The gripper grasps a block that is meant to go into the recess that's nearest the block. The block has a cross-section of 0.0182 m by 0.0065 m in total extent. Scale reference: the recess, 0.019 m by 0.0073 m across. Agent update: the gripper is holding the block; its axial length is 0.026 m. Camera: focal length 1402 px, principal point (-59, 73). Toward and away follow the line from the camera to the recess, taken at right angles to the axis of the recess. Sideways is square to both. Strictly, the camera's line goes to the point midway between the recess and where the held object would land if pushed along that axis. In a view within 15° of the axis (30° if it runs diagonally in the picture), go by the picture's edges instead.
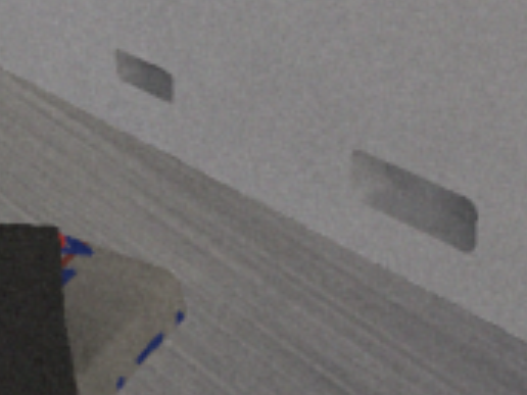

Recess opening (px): (410, 199)
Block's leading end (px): (115, 271)
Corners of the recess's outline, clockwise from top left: (350, 145), (478, 202), (475, 257), (350, 197)
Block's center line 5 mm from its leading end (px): (87, 299)
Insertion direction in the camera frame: [0.84, -0.30, 0.44]
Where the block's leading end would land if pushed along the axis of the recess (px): (375, 150)

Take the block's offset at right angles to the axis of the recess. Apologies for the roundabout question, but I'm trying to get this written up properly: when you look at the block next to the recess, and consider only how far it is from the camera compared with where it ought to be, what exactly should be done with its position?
Move it closer to the camera

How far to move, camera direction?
1.3 mm toward the camera.

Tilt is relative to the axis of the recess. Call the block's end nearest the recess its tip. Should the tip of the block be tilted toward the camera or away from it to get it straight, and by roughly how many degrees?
Toward the camera, 5°

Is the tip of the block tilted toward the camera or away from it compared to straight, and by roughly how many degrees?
Away from the camera, 5°

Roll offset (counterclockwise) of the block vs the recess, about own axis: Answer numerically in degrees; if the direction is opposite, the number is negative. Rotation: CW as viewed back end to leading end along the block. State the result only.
0

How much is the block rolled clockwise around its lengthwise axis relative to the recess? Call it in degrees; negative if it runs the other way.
0

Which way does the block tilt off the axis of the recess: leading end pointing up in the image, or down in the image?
Up

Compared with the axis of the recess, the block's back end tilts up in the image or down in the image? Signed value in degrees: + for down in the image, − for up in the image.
18
